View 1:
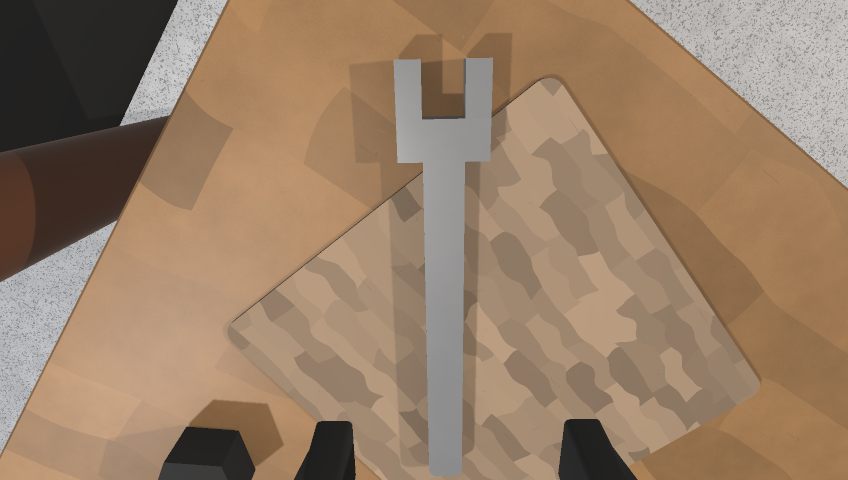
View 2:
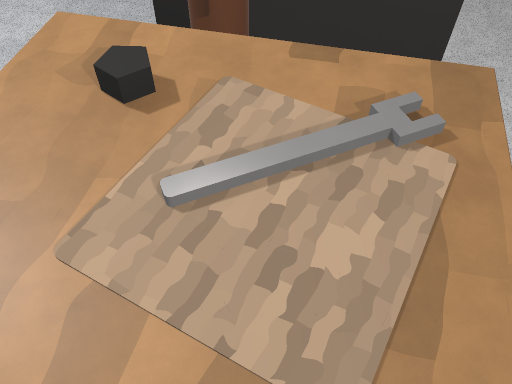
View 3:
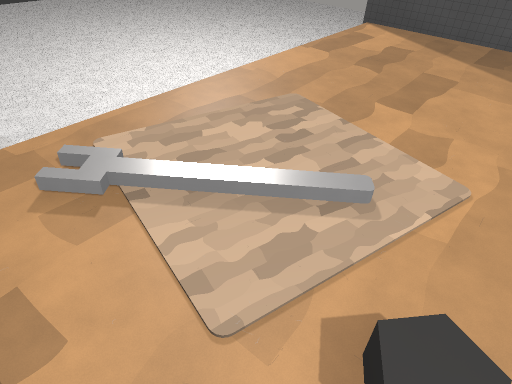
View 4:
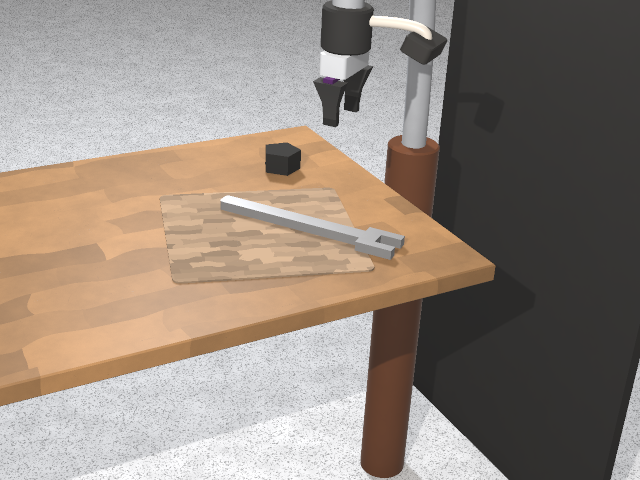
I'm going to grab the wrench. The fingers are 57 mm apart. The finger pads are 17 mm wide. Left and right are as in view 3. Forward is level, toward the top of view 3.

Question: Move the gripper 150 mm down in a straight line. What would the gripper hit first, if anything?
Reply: Nothing
